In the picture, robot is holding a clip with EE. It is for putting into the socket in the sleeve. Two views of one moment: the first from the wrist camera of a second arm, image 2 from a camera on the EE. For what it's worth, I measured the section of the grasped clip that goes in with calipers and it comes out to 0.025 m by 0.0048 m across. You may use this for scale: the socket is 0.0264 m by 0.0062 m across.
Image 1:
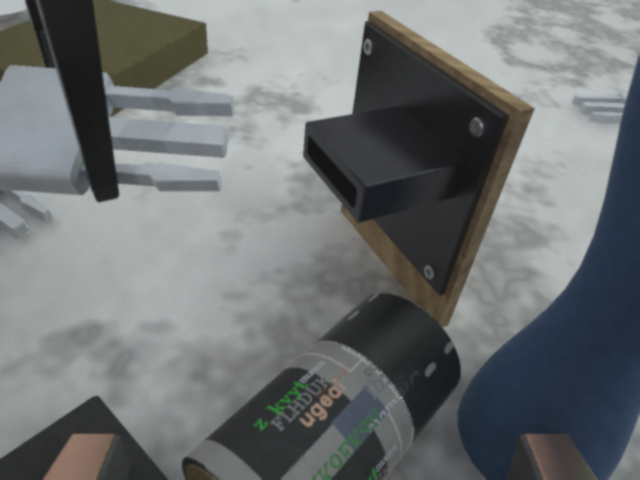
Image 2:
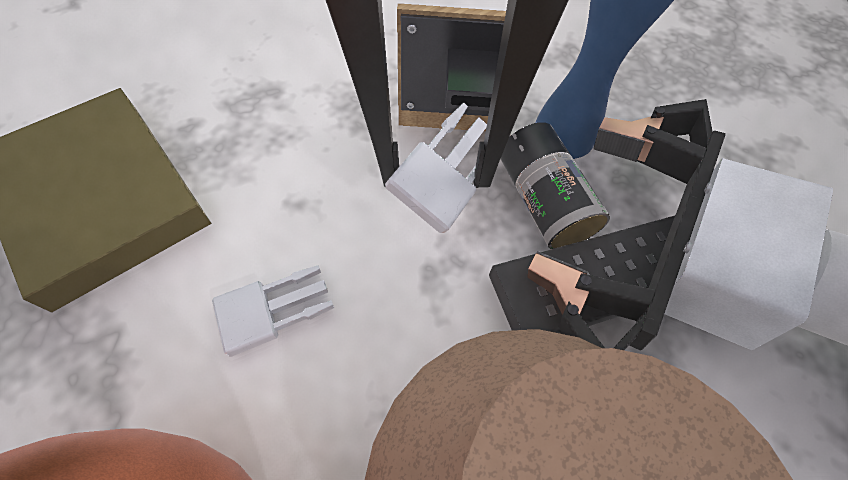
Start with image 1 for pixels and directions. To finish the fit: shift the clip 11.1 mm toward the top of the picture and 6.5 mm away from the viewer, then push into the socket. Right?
No. That move goes the wrong way. Tilt the clip's back end 15° toward the bottom of the picture and 25° toward the viewer, pivoting on its leading end. Roll it 23° anticlockwise, as seen from its back end. Move the clip 11.1 mm toward the bottom of the picture and 6.5 mm away from the viewer. Then push it straight in.
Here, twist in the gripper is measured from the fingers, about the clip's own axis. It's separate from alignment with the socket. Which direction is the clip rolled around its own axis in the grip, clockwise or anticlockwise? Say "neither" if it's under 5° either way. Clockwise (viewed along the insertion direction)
Clockwise
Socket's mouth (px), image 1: (330, 170)
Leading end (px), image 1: (226, 142)
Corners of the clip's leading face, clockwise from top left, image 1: (232, 94), (234, 108), (220, 192), (217, 180)
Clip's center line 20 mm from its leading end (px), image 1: (134, 135)
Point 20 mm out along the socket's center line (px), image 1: (256, 186)
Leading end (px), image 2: (481, 123)
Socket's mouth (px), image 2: (478, 101)
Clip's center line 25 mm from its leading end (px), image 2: (450, 162)
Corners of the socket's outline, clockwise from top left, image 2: (451, 94), (507, 98), (504, 108), (450, 104)
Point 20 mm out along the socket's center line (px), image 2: (478, 133)
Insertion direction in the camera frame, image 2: [0.06, -0.87, 0.50]
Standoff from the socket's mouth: 26.5 mm
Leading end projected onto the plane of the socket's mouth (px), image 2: (480, 80)
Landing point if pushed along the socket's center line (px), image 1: (333, 123)
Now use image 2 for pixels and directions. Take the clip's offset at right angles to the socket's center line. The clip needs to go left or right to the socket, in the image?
Left
